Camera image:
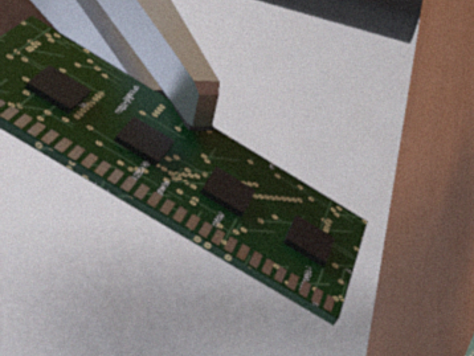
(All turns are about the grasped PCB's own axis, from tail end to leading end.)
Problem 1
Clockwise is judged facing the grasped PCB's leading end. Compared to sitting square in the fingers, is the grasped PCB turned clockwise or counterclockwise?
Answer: Clockwise

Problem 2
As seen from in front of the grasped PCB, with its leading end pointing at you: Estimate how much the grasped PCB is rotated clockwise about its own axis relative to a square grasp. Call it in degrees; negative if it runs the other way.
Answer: 16

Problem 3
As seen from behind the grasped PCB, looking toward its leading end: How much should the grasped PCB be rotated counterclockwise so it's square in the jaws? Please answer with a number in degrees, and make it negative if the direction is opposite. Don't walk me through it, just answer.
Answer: -16
